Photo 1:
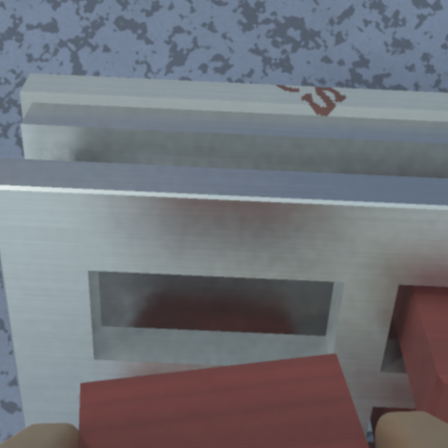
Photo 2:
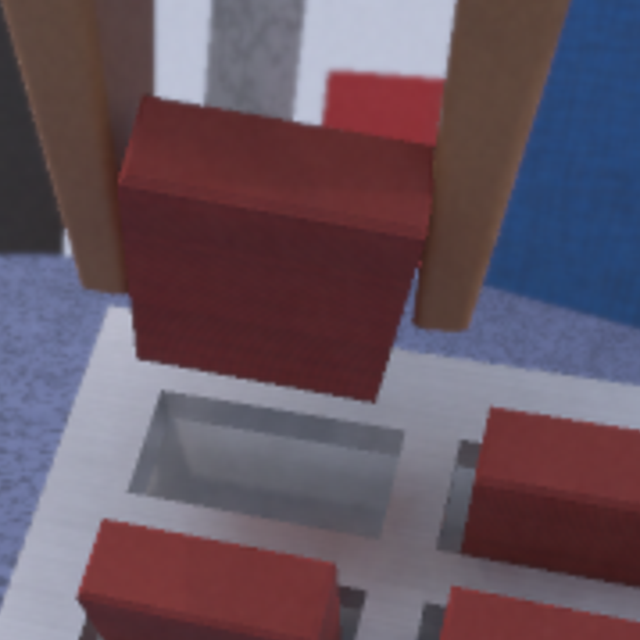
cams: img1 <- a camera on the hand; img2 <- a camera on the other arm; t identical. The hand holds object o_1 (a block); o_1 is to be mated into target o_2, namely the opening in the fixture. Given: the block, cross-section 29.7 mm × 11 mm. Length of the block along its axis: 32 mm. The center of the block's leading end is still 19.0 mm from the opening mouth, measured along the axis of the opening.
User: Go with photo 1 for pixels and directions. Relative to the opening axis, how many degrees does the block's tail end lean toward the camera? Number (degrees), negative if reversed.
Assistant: -1
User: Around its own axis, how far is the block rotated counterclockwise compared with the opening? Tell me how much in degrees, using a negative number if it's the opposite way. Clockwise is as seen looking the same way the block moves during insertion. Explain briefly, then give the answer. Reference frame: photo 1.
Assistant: Across its leading end, its midline runs from [92, 409] to [325, 381]
Matched to the opening, that would run from [92, 404] to [325, 386]
So it's rolled about 4° counterclockwise
Answer: 4
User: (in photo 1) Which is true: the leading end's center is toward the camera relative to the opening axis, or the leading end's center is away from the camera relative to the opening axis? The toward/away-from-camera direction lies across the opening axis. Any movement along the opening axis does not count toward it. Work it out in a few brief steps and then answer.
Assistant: Photo 1: leading end at [211, 395], opening at [214, 322]
Photo 2: leading end at [263, 346], opening at [265, 461]
Let g be the gap along the axis, d the offset away from photo 1's camera, and s the offset to the right in photo 1
s ≈ 0.0 mm
In photo 1 it looks 8.6 mm out along the axis: 0.67 g + 0.74 d = 8.6
In photo 2 it looks 14.0 mm out along the axis: 0.5 g - 0.8 d - 0.34 s = 14.0
Solving: g = 19.0 mm, d = -5.6 mm
Answer: toward
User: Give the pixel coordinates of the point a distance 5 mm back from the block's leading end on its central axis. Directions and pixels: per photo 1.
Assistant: [216, 428]
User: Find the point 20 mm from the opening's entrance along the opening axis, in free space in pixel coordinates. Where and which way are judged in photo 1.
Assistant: [209, 433]
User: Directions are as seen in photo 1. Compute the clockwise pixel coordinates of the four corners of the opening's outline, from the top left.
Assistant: [87, 270], [344, 282], [330, 370], [93, 359]
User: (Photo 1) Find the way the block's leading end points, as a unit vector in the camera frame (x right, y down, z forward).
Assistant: [-0.13, -0.56, 0.82]
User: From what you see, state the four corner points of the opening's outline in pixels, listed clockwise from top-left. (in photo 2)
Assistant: [161, 389], [405, 430], [379, 539], [127, 492]
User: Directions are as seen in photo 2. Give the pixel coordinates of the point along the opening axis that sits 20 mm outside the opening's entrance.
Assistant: [251, 379]
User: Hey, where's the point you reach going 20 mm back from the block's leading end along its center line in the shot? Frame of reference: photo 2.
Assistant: [273, 242]
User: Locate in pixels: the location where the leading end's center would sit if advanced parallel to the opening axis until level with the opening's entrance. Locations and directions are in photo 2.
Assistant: [275, 427]
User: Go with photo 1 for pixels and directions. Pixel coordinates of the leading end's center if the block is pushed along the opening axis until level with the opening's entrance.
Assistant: [215, 292]
